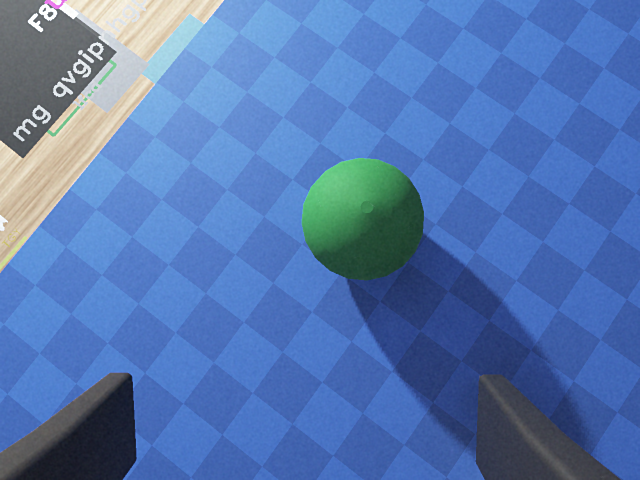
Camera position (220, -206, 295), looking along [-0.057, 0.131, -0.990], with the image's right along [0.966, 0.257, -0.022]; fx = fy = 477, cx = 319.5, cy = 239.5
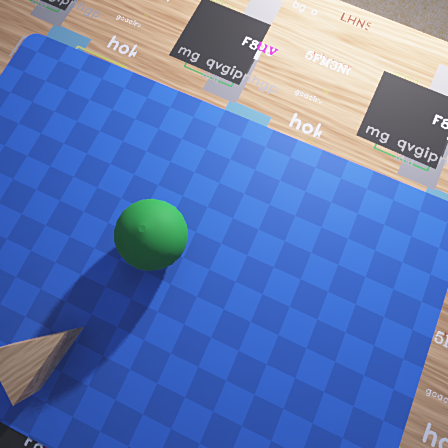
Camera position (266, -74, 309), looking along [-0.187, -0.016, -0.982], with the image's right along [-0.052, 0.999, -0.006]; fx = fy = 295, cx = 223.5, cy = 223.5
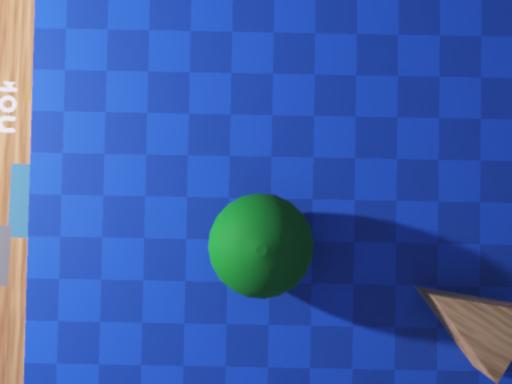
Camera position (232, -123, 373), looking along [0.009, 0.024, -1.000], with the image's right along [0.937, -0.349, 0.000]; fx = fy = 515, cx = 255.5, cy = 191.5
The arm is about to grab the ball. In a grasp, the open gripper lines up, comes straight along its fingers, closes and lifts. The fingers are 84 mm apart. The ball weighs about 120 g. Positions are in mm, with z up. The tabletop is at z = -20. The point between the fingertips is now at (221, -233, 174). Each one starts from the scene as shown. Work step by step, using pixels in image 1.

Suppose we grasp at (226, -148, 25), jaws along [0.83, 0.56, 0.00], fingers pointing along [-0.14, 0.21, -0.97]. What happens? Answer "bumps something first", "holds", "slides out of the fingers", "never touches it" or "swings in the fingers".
Open fingertips: (295, 236) and (433, 189)
Their height above the table: 45 mm
Way in: clear.
The fingers overlap it by 28 mm from their tips.
Width at the pads: 69 mm
Once gripped, the pads press on it about 10° from head-on.
Weight: about 120 g
Center of mass: (362, 219)
The pads can hold that.
Answer: holds

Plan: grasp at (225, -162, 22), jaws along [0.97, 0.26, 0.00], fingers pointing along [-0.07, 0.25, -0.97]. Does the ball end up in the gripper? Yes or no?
Open fingertips: (285, 237) and (430, 237)
Their height above the table: 42 mm
Way in: clear.
The fingers overlap it by 27 mm from their tips.
Width at the pads: 68 mm
Once gripped, the pads press on it about 10° from head-on.
Weight: about 120 g
Center of mass: (362, 219)
The pads can hold that.
Answer: Yes

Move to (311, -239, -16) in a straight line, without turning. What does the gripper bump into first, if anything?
Path of the gripper's tip: (304, 419) to (457, 397)
Height above the table: 194 mm to 4 mm
After 168 mm, a finger hits the triangular block at (528, 420).
Answer: The triangular block
